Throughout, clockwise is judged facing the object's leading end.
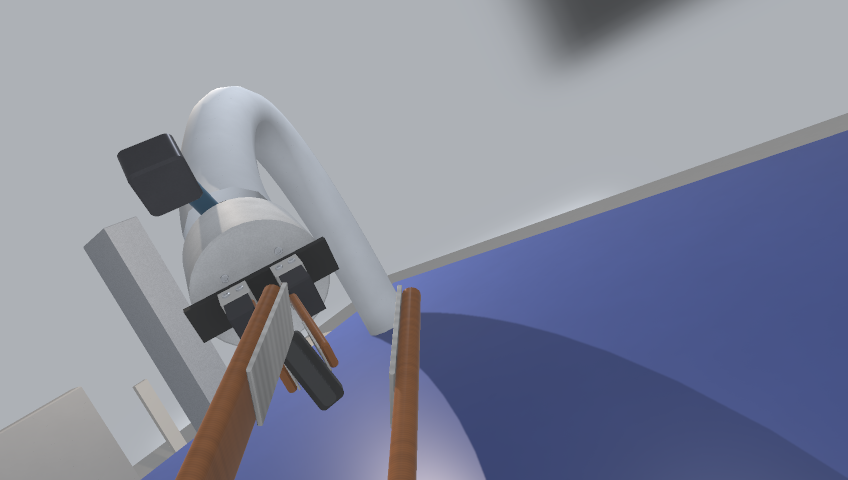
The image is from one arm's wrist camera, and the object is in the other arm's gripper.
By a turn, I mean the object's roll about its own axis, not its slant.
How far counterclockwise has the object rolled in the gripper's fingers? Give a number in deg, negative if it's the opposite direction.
8.7
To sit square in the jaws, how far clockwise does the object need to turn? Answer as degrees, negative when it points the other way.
8.7
